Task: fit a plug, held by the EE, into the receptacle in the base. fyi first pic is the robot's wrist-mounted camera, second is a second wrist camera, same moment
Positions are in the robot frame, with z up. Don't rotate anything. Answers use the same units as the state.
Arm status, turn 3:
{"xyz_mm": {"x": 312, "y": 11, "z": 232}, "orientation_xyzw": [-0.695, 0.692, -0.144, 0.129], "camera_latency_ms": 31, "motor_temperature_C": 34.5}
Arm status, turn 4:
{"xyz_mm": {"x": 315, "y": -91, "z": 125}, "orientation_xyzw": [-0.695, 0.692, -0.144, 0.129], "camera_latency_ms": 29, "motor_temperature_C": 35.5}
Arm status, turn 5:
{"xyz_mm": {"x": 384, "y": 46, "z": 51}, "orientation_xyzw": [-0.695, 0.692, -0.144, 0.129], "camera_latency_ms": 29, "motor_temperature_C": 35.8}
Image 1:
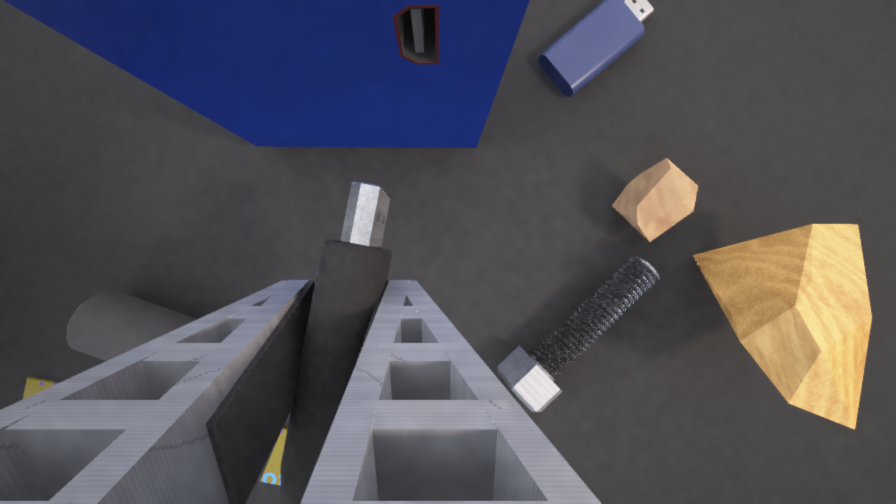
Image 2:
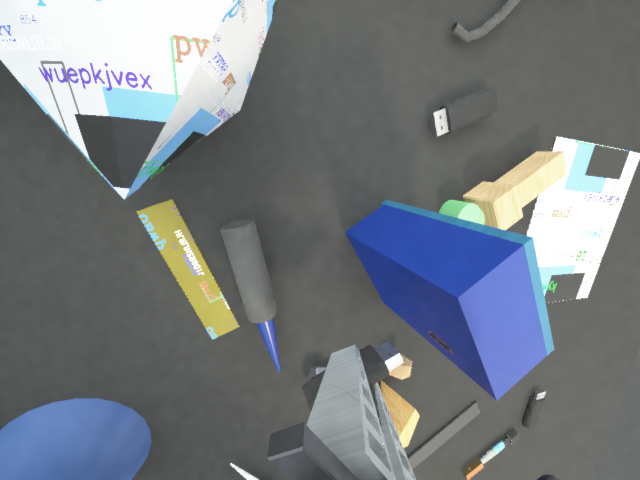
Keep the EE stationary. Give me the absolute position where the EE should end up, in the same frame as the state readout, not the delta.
{"x": 384, "y": 46, "z": 51}
